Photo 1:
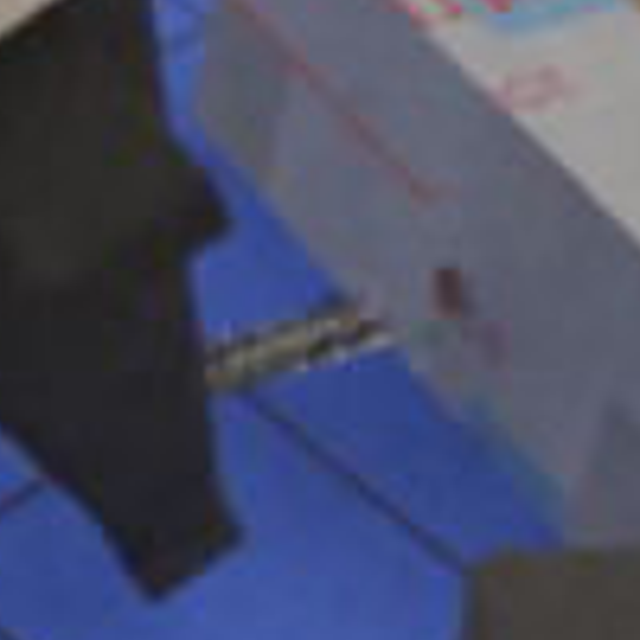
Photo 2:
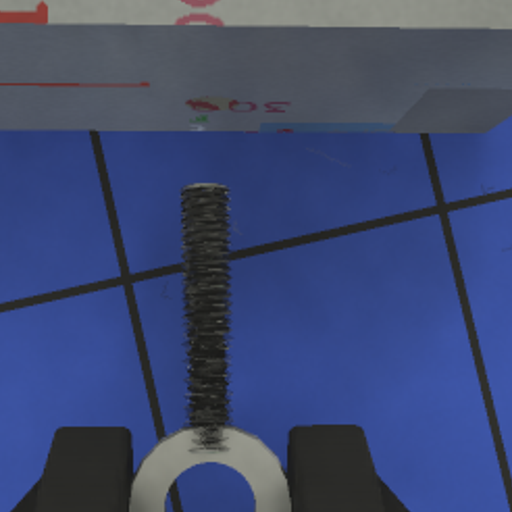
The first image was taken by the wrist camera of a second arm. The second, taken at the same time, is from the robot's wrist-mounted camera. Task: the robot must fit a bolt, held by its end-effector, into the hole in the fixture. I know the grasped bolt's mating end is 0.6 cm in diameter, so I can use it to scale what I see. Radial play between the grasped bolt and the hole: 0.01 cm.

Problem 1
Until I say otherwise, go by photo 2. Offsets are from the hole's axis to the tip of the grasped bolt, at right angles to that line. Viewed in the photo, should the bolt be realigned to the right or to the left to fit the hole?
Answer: Right
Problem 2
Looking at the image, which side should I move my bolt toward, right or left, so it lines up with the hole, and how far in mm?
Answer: Right, 0.8 mm
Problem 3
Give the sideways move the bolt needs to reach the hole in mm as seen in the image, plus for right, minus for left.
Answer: +0.8 mm
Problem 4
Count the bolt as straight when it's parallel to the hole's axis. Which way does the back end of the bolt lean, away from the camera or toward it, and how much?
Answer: Toward the camera, 4 degrees.
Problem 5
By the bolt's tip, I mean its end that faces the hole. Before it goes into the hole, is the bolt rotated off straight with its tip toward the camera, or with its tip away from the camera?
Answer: It's rotated with its tip away from the camera.
